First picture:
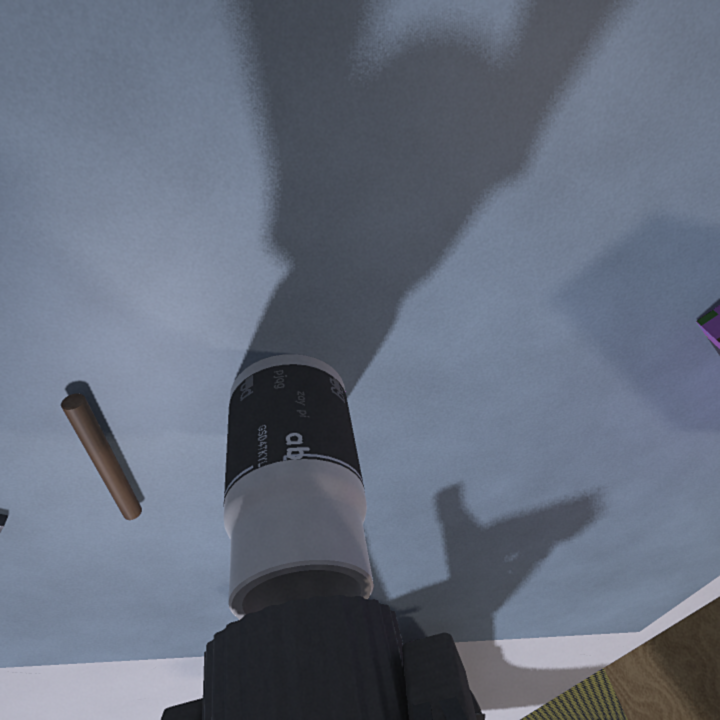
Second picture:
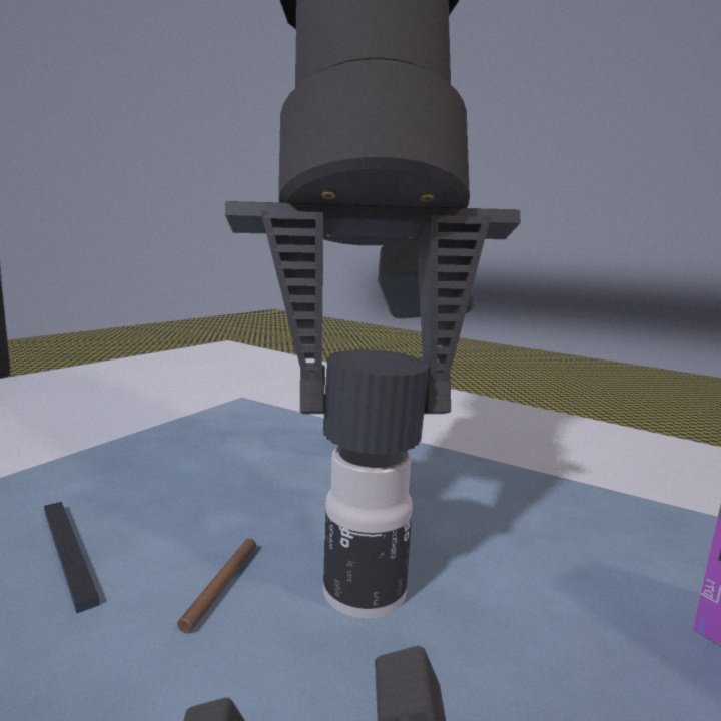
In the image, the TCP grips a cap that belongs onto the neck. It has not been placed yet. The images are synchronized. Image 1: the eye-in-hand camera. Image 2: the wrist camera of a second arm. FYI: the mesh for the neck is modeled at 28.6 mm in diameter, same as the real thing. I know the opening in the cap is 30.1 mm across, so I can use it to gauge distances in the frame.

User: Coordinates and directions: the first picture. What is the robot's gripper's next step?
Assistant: It's lined up and straight, so push it straight on.
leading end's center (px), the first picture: (304, 640)
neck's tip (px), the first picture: (302, 599)
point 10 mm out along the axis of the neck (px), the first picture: (306, 654)
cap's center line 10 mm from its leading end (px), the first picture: (310, 702)
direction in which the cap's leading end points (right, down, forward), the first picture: [-0.19, -0.65, 0.73]
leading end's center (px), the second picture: (372, 433)
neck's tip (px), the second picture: (371, 453)
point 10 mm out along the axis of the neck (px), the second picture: (372, 427)
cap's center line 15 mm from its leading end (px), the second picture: (375, 393)
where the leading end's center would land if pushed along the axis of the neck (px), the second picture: (371, 453)
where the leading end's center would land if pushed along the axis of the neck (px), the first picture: (301, 598)
